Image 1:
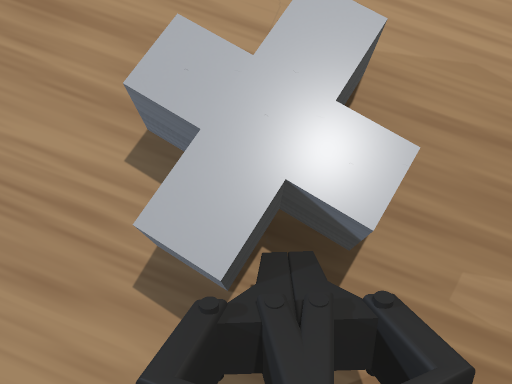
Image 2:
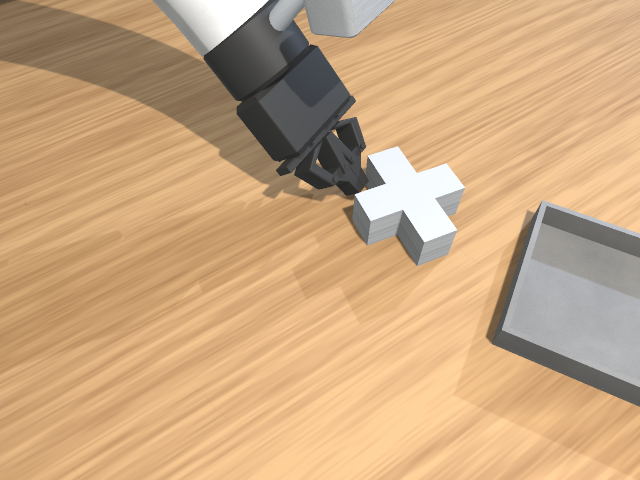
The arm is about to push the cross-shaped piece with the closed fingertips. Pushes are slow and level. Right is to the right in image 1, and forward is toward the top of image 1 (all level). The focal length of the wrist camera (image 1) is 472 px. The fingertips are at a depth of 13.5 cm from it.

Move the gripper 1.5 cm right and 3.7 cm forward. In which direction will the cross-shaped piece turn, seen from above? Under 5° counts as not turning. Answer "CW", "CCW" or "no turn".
CCW

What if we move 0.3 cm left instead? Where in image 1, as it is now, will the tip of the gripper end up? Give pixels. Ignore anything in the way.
[276, 274]

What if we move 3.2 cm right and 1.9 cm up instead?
[420, 267]
